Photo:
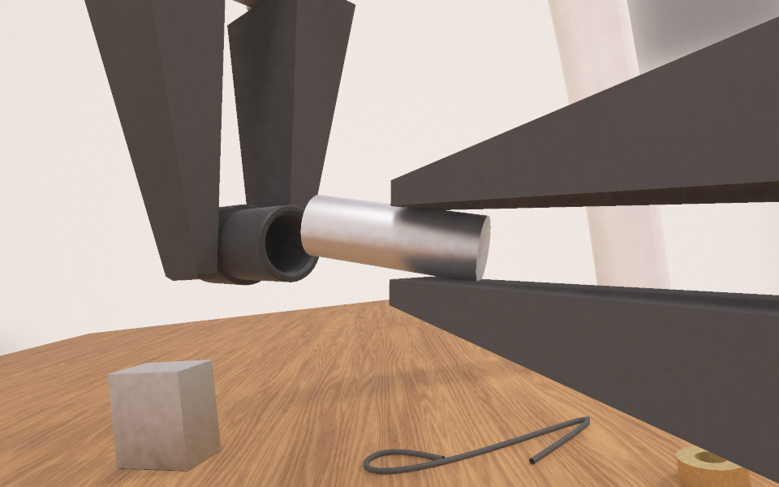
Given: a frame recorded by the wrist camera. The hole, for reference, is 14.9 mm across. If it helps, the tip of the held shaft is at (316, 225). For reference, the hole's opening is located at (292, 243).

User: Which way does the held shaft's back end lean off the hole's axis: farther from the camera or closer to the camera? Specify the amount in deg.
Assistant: farther, 23 degrees

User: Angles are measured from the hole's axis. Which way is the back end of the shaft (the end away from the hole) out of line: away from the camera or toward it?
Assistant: Away from the camera

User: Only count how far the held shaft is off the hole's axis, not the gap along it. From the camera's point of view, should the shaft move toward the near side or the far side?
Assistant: Toward the near side.

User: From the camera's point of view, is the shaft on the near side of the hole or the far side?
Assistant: The far side.

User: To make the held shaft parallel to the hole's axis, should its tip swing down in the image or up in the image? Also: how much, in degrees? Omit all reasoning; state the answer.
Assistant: down, 10 degrees

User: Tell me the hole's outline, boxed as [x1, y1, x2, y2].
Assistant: [267, 213, 315, 273]

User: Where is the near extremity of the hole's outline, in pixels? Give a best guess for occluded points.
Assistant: (266, 245)

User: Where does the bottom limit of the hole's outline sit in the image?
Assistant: (293, 273)

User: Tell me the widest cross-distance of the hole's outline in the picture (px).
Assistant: 59 px

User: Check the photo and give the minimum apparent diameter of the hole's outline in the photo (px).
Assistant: 48 px

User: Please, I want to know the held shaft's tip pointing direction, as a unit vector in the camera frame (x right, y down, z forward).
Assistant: [-0.93, -0.14, 0.33]

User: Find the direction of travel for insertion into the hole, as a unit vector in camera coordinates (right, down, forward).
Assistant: [-0.74, 0.02, 0.67]

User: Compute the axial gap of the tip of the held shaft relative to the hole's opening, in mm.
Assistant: 8.5 mm

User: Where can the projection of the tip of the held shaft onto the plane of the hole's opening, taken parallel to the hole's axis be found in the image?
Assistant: (294, 226)

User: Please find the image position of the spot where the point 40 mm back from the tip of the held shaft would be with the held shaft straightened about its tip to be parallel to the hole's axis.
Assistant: (453, 216)
